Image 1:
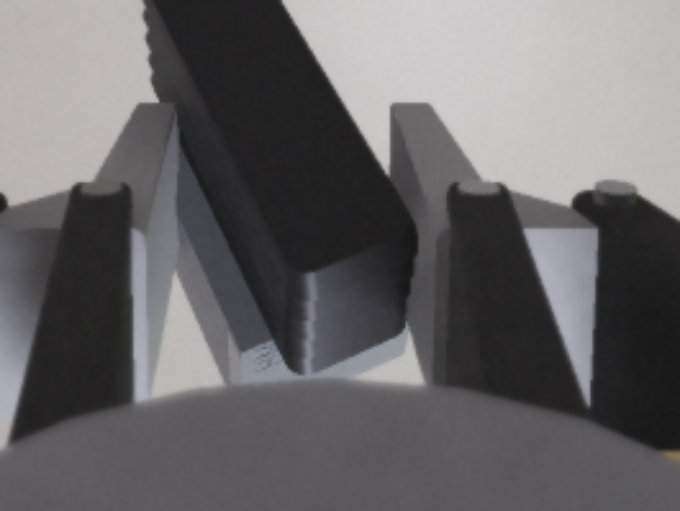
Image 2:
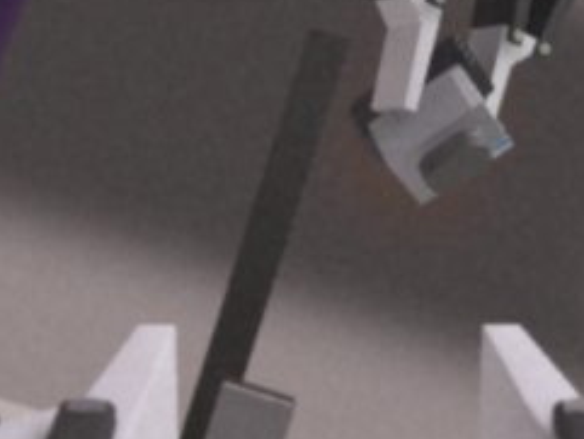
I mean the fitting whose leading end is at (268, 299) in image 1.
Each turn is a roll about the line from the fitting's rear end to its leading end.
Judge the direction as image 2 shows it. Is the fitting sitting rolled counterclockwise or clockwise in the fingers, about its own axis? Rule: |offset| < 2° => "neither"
Clockwise
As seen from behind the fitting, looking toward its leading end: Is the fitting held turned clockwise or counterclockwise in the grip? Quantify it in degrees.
Counterclockwise, 24°
